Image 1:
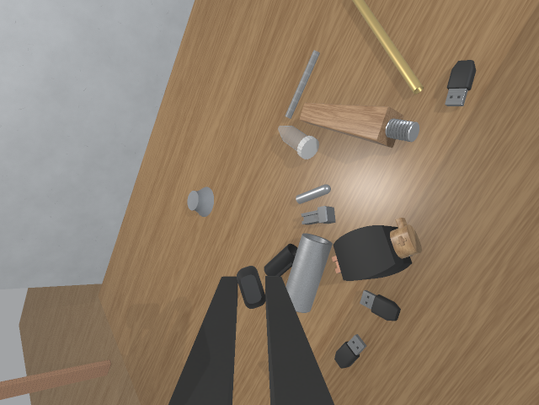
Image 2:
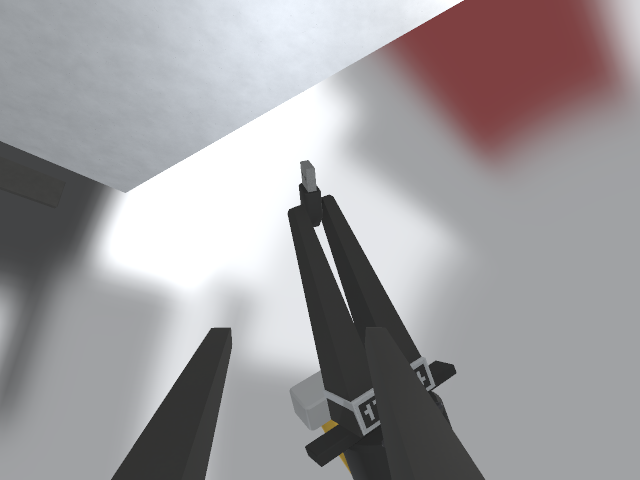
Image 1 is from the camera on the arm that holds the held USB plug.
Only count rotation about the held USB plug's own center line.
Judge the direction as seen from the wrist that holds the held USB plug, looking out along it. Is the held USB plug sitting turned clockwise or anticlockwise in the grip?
Anticlockwise
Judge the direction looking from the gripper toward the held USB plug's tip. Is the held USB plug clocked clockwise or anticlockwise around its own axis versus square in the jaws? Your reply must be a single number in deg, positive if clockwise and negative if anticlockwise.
-18
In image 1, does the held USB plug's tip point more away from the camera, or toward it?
Away
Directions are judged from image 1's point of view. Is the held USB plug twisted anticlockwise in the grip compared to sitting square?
Yes
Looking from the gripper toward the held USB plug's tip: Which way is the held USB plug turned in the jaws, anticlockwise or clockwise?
Anticlockwise
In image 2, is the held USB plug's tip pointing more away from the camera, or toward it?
Toward
